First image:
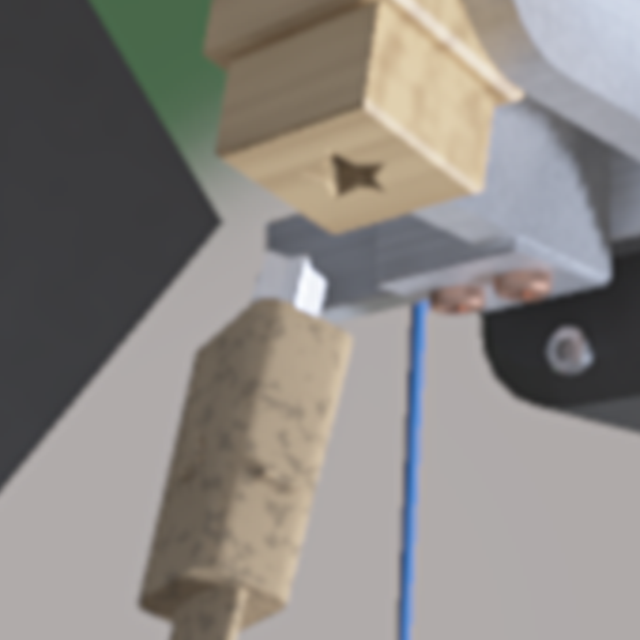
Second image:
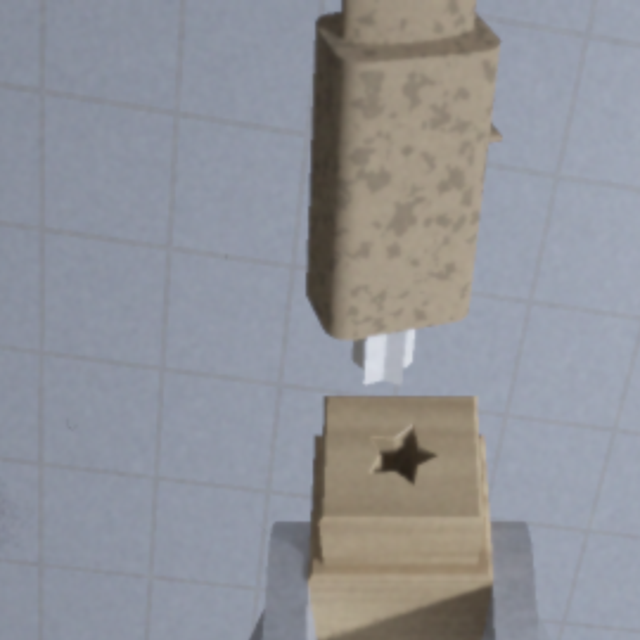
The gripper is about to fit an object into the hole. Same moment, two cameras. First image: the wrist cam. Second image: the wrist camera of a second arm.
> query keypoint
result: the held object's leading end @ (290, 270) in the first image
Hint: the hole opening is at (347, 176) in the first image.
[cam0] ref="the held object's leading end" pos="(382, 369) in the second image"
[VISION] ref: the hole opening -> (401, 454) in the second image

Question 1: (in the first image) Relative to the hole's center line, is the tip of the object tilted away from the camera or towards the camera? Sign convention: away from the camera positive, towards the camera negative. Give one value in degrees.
10

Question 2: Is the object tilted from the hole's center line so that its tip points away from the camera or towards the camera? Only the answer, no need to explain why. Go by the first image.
away

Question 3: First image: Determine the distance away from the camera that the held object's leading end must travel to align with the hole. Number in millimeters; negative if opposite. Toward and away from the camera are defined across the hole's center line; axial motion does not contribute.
0.8

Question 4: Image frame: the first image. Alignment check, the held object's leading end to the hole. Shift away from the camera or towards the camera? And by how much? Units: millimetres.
away, 0.8 mm

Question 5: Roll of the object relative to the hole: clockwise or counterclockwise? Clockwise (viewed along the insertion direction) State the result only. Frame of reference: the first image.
counterclockwise

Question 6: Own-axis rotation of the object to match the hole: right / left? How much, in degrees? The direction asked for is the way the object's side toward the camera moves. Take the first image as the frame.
right, 20°

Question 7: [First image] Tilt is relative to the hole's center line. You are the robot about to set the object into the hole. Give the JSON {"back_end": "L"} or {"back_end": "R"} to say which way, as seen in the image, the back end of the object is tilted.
{"back_end": "L"}

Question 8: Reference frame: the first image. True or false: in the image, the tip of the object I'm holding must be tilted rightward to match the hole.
False
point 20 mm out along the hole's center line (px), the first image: (310, 424)
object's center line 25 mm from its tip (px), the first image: (218, 568)
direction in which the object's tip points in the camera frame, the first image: [0.23, -0.91, 0.34]
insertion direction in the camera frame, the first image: [0.16, -0.97, 0.18]
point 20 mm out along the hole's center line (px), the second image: (403, 296)
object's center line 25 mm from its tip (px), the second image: (404, 75)
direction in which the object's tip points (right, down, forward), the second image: [-0.07, 0.63, 0.77]
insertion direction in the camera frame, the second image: [0.00, 0.49, 0.87]
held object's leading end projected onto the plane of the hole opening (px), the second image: (382, 430)
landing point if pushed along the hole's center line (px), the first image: (306, 165)
